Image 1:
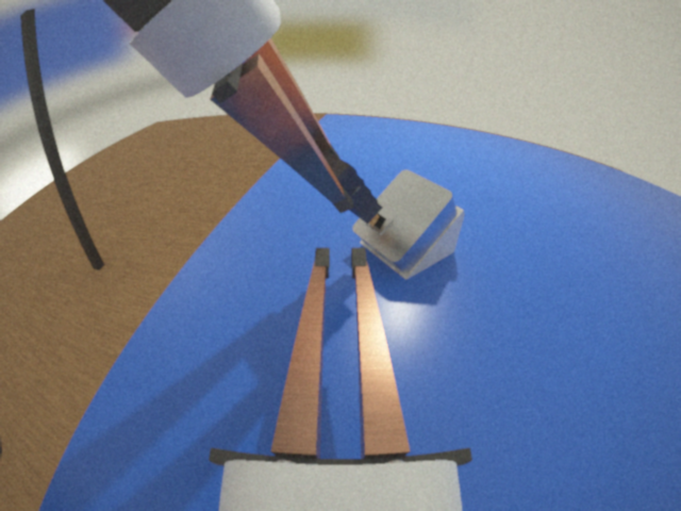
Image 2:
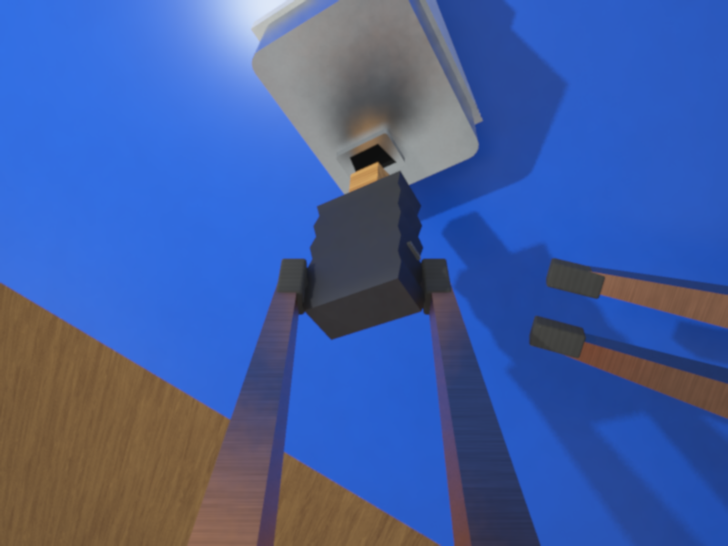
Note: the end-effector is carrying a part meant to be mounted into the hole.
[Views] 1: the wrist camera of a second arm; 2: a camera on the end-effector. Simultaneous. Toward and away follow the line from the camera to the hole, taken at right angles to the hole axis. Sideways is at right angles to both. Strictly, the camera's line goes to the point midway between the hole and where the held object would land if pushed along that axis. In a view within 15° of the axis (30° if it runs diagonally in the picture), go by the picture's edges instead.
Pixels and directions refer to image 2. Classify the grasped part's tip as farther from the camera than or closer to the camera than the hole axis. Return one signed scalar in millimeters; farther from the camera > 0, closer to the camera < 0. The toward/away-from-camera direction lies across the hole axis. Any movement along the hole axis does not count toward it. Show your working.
Image 2: leading end at [370, 177], hole at [370, 161]
Image 1: leading end at [370, 217], hole at [377, 220]
Let g be the gap along the axis, d the offset away from image 2's camera, and s the offset to the right in image 2
s ≈ 0.3 mm
In image 2 it looks 6.3 mm out along the axis: 0.55 g + 0.84 d = 6.3
In image 1 it looks -3.0 mm across the axis (right is positive): -0.95 d - 0.32 s = -3.0
Solving: g = 6.8 mm, d = 3.1 mm
Answer: 3.1
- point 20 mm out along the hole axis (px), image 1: [367, 207]
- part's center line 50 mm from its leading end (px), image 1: [342, 182]
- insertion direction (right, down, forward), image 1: [0.48, 0.41, 0.77]
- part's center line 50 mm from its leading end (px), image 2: [365, 264]
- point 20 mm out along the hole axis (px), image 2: [368, 190]
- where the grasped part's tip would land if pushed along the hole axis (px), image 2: [371, 167]
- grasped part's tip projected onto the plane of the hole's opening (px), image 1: [374, 221]
